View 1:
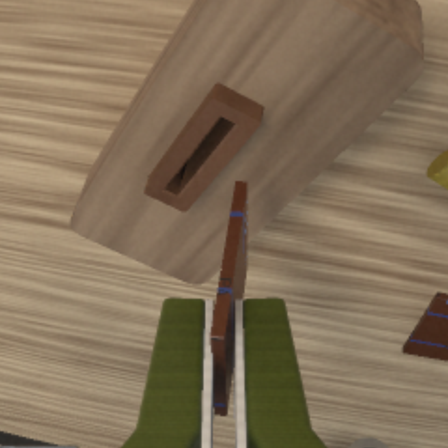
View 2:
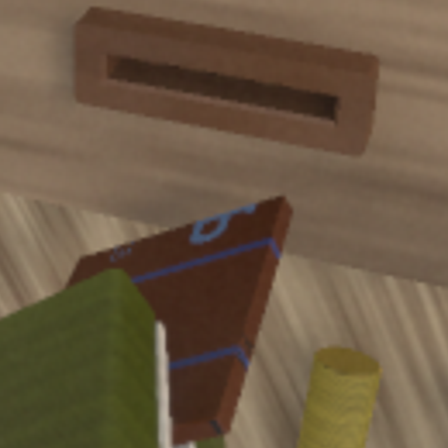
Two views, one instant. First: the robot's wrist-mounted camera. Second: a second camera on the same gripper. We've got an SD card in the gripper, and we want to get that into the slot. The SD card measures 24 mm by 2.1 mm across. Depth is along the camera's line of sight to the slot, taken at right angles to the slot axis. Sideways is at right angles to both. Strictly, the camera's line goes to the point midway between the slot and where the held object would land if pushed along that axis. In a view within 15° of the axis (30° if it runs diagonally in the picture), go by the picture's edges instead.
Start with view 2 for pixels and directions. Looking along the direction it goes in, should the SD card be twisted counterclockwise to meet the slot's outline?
No.
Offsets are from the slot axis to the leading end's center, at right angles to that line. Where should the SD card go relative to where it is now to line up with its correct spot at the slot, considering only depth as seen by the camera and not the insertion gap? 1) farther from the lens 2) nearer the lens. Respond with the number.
2
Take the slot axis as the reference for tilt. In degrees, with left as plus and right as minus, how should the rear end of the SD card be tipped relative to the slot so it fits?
+5.3°
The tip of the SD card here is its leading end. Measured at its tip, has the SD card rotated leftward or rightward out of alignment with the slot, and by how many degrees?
Leftward, 5.3°
